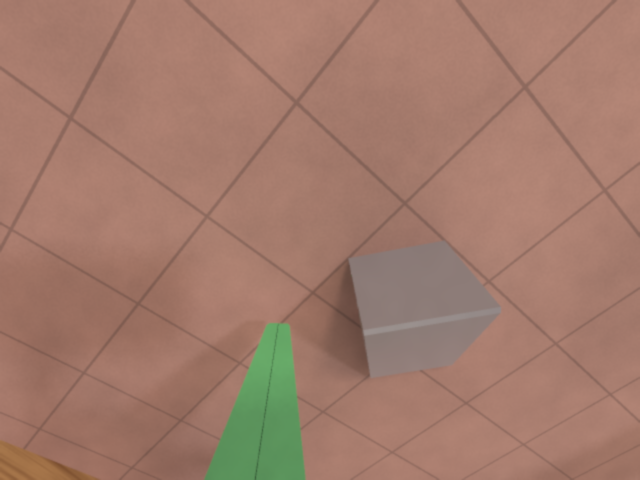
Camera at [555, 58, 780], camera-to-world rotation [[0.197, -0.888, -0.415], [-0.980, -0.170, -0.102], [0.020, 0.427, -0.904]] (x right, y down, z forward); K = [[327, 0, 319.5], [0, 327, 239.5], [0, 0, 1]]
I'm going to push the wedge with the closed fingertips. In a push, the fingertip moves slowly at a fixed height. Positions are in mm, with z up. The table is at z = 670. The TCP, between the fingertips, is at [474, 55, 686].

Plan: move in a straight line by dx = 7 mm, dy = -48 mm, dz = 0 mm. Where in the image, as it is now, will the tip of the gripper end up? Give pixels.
[411, 332]

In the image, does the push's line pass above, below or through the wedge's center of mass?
Below it

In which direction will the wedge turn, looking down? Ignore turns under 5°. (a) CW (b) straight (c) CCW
c

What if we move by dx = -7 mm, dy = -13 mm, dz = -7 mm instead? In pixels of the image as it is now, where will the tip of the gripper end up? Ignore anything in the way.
[311, 334]
